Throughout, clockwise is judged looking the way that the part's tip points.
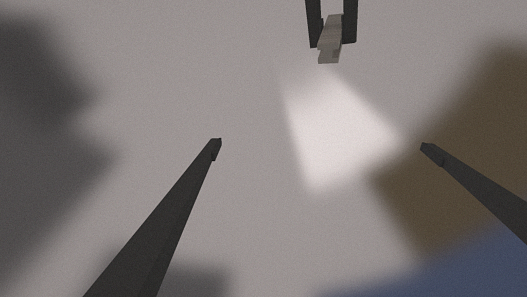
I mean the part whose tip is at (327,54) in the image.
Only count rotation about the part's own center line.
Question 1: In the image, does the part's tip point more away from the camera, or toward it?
Toward
